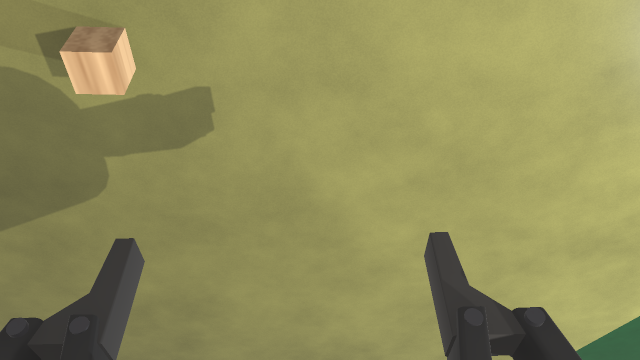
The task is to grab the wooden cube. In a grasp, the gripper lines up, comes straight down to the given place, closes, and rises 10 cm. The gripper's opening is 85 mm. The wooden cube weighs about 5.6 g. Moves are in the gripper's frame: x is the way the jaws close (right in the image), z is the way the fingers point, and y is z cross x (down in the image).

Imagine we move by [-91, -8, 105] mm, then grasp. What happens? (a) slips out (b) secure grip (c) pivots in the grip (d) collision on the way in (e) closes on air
b

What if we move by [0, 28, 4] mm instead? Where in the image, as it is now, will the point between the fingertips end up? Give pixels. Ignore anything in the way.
[289, 286]

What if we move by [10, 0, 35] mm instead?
[314, 164]

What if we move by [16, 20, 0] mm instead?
[336, 283]

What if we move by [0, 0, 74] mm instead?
[289, 98]

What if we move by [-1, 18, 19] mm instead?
[285, 234]

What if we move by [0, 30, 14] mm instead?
[289, 264]

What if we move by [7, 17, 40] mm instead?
[308, 189]
